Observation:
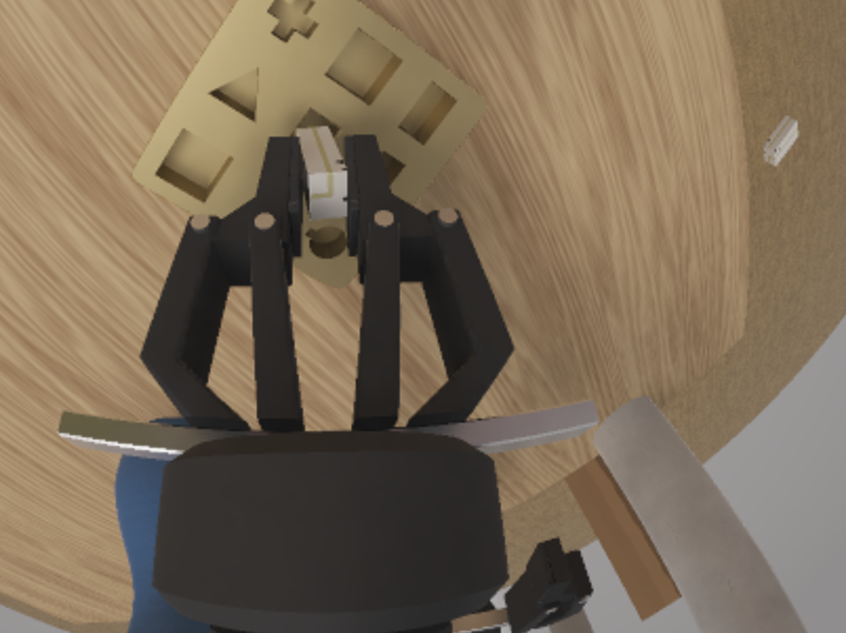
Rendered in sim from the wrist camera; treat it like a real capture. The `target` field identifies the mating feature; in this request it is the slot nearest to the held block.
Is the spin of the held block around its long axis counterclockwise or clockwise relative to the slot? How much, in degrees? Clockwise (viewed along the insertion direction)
38° counterclockwise

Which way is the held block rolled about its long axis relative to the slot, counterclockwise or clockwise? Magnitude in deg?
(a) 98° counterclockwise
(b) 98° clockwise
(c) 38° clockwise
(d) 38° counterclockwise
d

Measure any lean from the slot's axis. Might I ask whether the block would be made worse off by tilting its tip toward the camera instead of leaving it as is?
Yes
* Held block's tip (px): x=312, y=147
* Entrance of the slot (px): x=312, y=139
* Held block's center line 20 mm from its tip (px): x=321, y=174
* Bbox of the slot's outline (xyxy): [284, 111, 340, 167]
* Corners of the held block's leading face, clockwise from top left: x=295, y=128, x=327, y=125, x=328, y=165, x=297, y=167
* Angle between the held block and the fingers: 19°
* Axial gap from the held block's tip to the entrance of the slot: 8.0 mm
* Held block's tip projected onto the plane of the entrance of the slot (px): x=309, y=139
